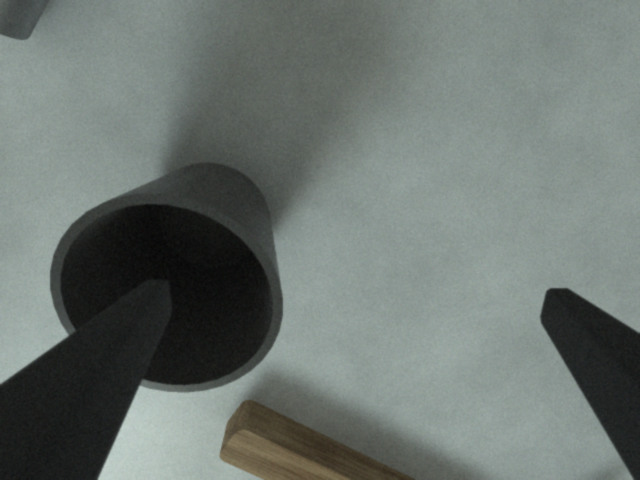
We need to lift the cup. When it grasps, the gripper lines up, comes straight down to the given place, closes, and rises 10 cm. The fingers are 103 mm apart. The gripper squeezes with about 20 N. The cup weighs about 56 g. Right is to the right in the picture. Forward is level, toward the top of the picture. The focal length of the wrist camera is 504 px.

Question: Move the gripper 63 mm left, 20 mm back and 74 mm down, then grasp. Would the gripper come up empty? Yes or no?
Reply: No

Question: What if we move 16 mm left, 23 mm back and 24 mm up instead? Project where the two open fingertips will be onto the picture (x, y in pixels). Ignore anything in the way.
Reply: [93, 423] and [501, 432]

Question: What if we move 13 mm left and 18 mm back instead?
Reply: [133, 349] and [486, 357]

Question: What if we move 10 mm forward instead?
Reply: [165, 262] and [550, 270]
